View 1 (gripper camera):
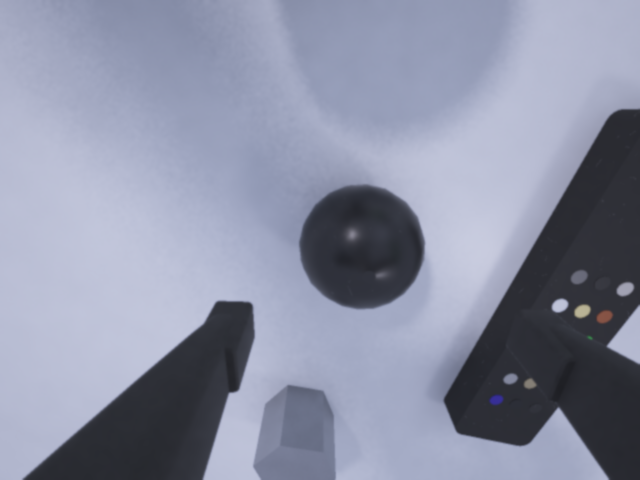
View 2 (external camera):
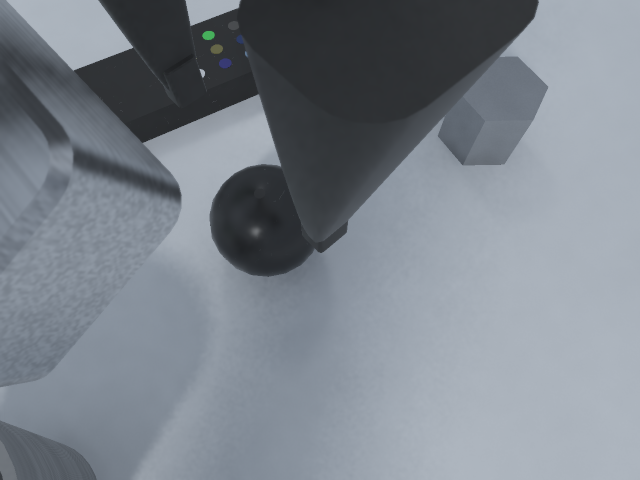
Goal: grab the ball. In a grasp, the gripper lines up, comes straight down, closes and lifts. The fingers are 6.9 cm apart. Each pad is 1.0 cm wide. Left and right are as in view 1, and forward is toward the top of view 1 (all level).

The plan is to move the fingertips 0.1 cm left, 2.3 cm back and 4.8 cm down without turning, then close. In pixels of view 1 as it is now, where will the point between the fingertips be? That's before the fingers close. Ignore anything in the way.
(357, 297)

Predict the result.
It slips out as the fingers close.

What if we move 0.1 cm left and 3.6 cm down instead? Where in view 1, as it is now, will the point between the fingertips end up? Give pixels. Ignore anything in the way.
(363, 263)

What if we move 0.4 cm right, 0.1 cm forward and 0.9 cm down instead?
(390, 304)

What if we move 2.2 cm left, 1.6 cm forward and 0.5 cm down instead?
(300, 264)

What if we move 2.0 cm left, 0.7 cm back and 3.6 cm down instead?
(312, 279)

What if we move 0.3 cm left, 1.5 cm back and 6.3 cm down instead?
(350, 266)

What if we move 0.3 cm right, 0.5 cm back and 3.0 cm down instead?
(373, 283)

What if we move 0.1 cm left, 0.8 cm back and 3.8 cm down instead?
(361, 280)

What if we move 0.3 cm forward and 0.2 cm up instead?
(384, 320)
